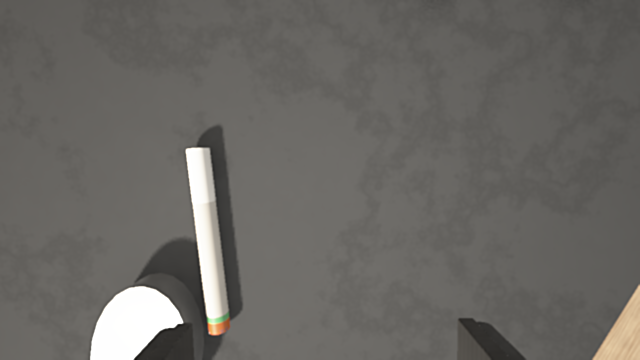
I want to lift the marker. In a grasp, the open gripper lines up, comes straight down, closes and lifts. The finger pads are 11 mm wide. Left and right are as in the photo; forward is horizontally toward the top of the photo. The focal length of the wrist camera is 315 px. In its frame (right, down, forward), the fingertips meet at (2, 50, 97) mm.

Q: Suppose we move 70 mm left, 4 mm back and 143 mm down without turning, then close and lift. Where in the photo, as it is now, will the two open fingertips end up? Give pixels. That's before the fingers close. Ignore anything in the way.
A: (178, 237) and (284, 235)

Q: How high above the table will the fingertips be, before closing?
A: 7 mm

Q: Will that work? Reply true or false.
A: true

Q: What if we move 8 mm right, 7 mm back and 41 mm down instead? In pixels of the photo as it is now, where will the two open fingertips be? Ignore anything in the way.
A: (250, 303) and (434, 299)

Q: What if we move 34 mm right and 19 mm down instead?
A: (306, 313) and (527, 309)
